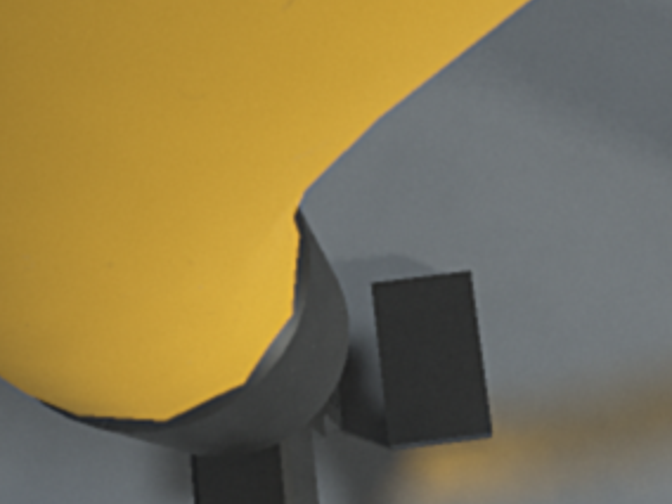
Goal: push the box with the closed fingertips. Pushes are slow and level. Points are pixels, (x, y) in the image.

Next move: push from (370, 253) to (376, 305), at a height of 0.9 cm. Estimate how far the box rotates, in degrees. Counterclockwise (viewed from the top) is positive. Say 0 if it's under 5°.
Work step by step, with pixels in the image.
In the image, it goes mostly down.
The center of mass is at (432, 361).
The push's line passes left of the center of mass.
Pushing down, left of the center of mass, turns it counterclockwise.
Answer: 8
